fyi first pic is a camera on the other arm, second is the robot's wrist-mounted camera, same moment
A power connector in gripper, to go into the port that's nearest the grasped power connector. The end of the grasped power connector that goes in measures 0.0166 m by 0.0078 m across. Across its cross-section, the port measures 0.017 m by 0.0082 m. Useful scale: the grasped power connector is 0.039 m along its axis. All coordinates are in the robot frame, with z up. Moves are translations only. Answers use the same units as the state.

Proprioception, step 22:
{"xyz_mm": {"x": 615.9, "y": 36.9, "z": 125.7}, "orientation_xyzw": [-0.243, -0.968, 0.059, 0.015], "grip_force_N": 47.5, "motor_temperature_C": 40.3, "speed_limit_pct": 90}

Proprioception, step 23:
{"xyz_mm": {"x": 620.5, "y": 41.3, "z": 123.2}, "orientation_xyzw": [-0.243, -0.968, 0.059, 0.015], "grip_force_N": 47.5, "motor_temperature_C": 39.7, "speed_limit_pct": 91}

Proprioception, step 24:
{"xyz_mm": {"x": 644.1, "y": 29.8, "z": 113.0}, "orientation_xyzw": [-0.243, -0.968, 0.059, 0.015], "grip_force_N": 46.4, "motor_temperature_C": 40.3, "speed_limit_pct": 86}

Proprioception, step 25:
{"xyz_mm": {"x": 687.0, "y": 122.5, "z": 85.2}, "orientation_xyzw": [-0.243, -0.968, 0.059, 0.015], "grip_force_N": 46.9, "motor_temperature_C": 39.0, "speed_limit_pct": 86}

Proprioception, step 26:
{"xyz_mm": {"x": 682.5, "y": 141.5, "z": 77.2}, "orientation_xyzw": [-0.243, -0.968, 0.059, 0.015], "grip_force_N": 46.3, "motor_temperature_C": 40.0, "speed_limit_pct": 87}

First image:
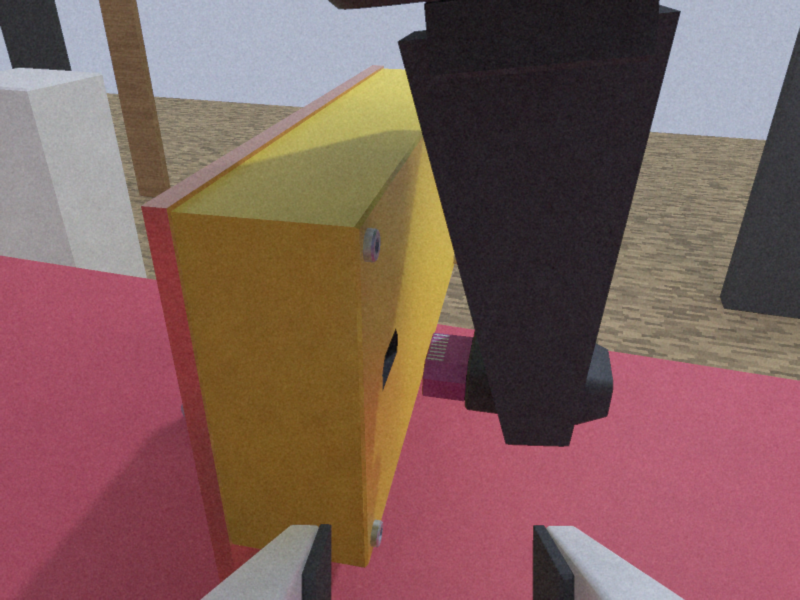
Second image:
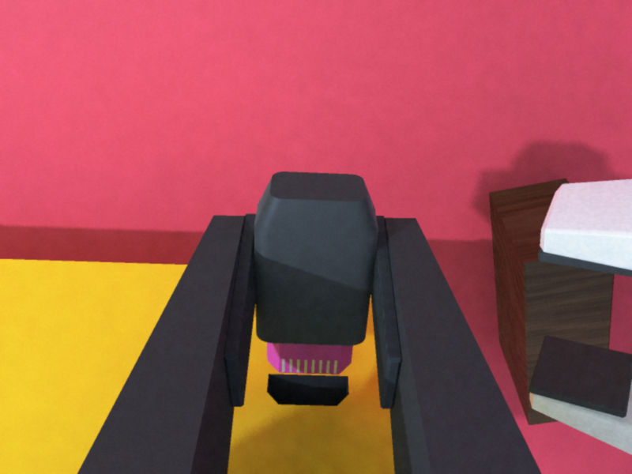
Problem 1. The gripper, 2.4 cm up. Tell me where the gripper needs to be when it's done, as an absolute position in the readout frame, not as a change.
{"x": 682.5, "y": 141.5, "z": 101.2}
